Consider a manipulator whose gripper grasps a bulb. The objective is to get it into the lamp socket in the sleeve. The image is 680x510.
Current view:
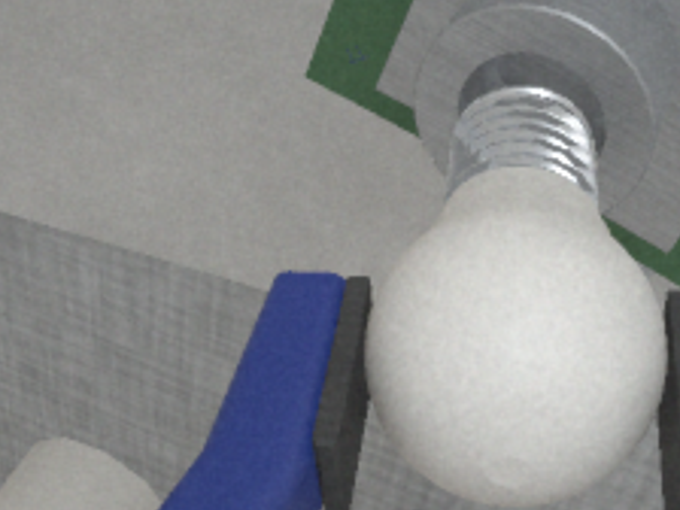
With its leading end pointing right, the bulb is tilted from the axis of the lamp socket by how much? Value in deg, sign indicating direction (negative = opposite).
-14
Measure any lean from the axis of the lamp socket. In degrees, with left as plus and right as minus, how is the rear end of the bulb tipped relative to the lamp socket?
-14°
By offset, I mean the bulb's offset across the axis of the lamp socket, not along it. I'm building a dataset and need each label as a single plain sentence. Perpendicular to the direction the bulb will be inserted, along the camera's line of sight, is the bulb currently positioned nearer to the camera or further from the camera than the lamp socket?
It is positioned further from the camera.
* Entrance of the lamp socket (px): [530, 121]
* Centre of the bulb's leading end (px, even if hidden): [523, 143]
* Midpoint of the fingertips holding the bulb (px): [517, 322]
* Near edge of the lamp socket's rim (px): [562, 62]
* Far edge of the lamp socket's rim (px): [501, 176]
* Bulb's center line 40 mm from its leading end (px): [513, 395]
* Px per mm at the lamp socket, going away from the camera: 7.1
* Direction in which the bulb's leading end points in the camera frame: [0.13, -0.72, 0.69]
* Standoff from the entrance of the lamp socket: 3.4 mm
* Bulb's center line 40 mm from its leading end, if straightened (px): [406, 362]
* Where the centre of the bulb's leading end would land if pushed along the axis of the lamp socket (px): [530, 130]
